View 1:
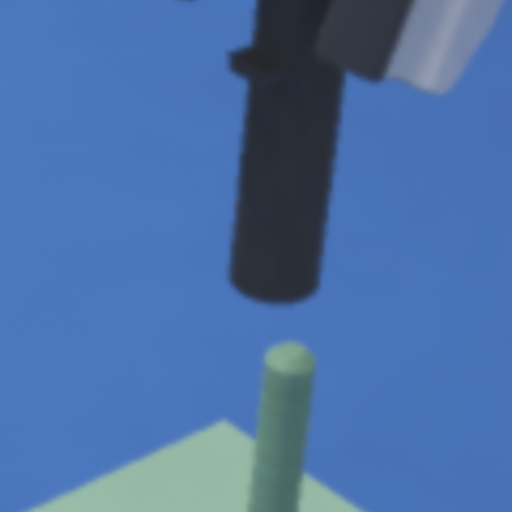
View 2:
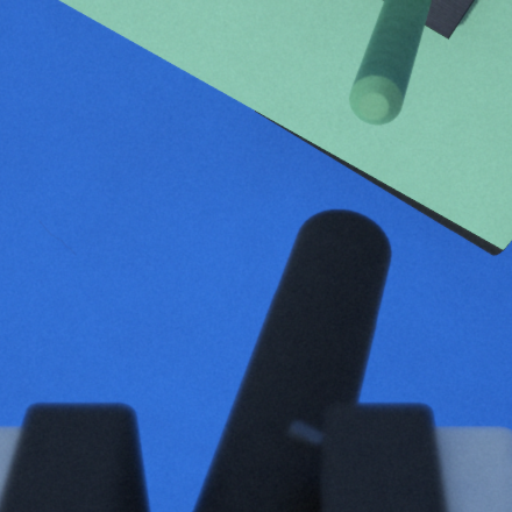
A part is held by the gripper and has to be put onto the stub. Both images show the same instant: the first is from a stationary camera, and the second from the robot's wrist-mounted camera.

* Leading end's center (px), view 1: (273, 282)
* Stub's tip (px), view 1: (291, 350)
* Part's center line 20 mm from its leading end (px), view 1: (292, 118)
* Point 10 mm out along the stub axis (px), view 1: (300, 274)
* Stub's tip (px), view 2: (373, 106)
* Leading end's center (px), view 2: (343, 248)
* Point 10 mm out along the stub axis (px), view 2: (358, 153)
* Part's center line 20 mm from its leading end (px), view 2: (303, 382)
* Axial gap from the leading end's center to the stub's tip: 13.8 mm
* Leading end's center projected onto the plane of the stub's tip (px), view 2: (365, 177)
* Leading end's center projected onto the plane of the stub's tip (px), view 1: (261, 388)
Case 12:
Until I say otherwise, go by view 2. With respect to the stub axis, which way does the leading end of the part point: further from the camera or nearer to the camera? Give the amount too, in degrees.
0°
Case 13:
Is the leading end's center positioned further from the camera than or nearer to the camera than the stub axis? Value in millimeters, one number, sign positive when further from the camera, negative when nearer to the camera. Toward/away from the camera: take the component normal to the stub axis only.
+8.8
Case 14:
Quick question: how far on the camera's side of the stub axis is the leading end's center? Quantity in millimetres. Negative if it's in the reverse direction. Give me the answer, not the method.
-8.8
